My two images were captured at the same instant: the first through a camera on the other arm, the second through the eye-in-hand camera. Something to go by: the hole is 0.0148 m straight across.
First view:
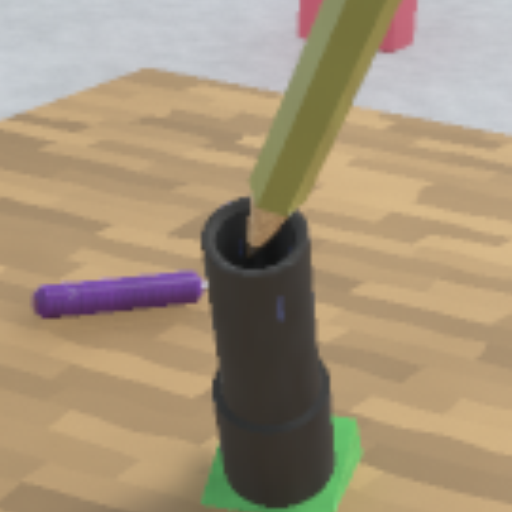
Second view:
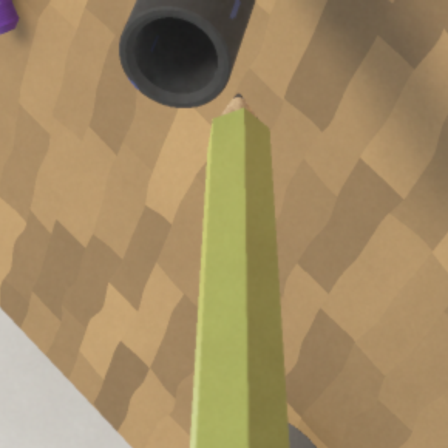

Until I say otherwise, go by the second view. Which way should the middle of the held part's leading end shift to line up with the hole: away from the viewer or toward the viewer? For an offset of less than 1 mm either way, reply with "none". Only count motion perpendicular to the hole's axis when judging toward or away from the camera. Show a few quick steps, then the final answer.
The second view: leading end at (238, 96), hole at (174, 60)
The first view: leading end at (249, 254), hole at (254, 234)
Let g be the gap along the axis, d the offset away from the second view's camera, and s the offset to the right in the second view
s ≈ 12.1 mm
In the second view it looks 1.1 mm out along the axis: 0.58 g + 0.81 d - 0.04 s = 1.1
In the first view it looks -1.3 mm across the axis (right is positive): -0.88 d - 0.47 s = -1.3
Solving: g = 9.7 mm, d = -5.0 mm
So: away
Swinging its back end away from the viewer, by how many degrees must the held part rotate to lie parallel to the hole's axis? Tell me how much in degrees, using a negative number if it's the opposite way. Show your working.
Leading end at (238, 96)
50 mm back along its center line: (238, 211)
If it were straight, that would be at (171, 301)
The difference has a component of 92.7 px toward the viewer
At about 5.46 px/mm, that's 92.7 / 5.46 = 17.0 mm
Its back end leans asin(17.0 / 50) = 20° that way, so its leading end points away from the viewer
So: +20
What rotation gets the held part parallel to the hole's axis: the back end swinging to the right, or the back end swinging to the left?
left
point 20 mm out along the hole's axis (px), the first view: (246, 156)
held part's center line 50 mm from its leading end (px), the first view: (320, 94)
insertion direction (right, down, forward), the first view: [0.08, 0.58, 0.81]
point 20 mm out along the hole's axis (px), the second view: (147, 129)
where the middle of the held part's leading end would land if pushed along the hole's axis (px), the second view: (249, 63)
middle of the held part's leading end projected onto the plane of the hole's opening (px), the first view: (253, 289)
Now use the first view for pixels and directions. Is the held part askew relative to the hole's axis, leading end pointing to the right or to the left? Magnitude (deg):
left, 15°
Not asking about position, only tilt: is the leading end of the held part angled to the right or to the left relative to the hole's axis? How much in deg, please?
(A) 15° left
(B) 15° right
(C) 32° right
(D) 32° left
A
